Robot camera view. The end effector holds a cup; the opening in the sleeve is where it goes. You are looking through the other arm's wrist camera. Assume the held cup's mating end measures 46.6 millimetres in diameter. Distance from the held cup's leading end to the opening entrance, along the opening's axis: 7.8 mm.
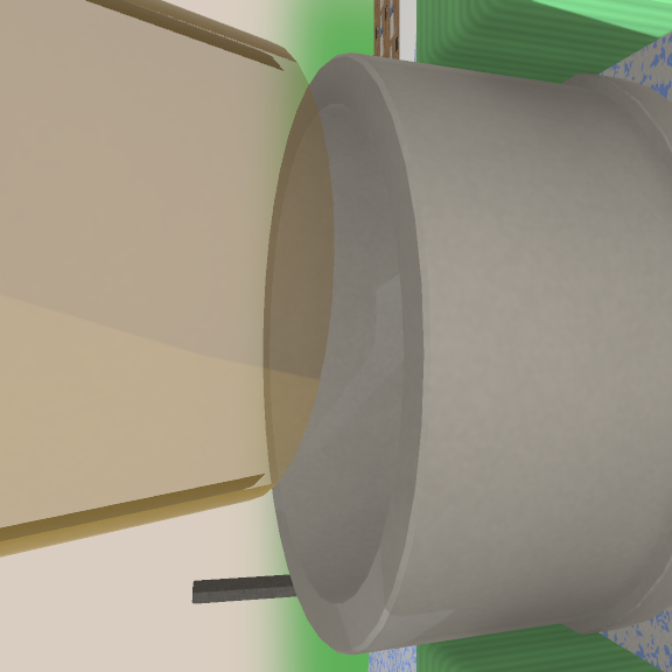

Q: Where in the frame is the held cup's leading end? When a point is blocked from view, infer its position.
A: [239, 274]

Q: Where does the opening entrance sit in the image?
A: [319, 353]

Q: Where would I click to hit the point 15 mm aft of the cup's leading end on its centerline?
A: [83, 263]

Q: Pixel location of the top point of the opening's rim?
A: [322, 109]

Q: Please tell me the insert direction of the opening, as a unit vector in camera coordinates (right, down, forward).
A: [0.91, 0.00, 0.42]

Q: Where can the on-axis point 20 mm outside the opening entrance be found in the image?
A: [113, 353]

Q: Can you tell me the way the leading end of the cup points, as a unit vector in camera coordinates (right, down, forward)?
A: [0.83, 0.01, 0.56]

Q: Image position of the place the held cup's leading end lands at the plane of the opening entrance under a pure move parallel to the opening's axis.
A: [313, 276]

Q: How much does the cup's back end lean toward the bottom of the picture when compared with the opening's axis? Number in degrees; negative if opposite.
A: -1

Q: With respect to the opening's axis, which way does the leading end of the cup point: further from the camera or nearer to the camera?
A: further

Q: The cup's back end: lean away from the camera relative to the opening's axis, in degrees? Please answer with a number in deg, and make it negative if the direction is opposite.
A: -9

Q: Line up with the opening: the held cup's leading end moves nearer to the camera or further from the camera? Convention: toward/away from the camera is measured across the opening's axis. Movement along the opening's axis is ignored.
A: nearer

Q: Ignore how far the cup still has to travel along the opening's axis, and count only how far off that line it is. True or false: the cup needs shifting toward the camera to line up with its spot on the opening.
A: True
